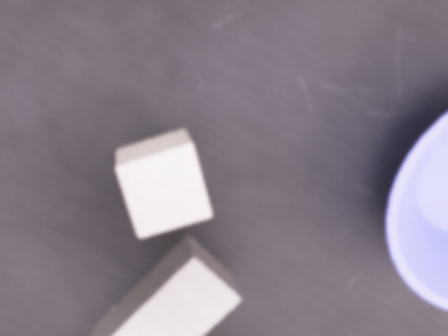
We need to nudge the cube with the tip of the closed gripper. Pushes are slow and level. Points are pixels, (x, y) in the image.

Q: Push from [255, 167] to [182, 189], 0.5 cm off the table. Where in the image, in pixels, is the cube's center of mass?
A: [162, 182]

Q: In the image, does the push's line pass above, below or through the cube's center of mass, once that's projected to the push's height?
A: Below it

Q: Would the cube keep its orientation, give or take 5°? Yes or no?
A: No
